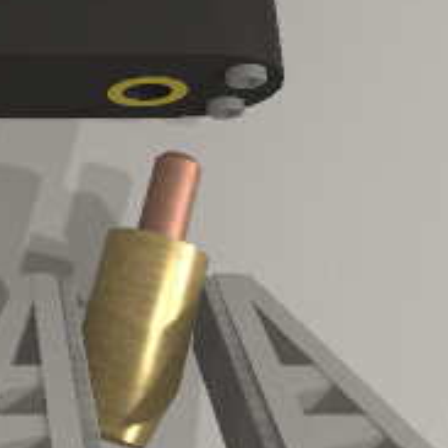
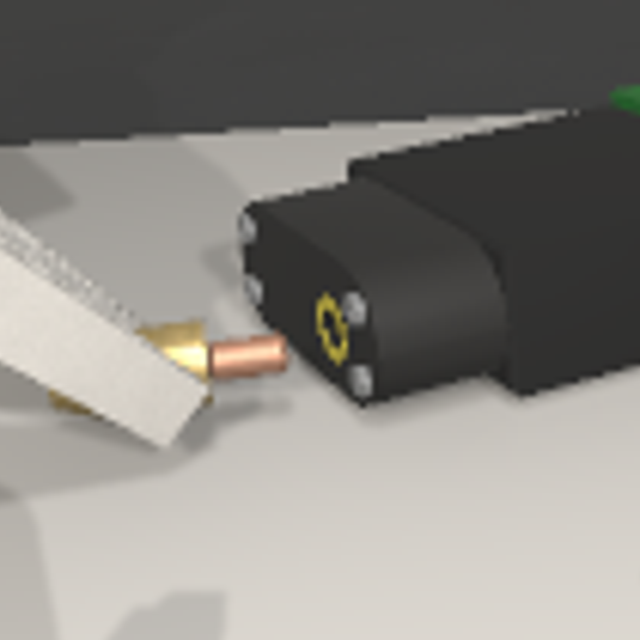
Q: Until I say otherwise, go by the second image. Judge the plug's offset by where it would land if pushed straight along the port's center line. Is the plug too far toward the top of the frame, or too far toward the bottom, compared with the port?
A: Too far toward the bottom
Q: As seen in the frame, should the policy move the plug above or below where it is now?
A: Above
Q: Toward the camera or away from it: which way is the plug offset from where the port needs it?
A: Toward
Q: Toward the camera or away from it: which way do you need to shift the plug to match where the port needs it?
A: Away
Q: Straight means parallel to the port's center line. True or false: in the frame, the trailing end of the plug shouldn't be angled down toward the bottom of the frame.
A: False
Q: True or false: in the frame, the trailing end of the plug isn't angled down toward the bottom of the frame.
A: True
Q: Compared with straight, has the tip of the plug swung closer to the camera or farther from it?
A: closer
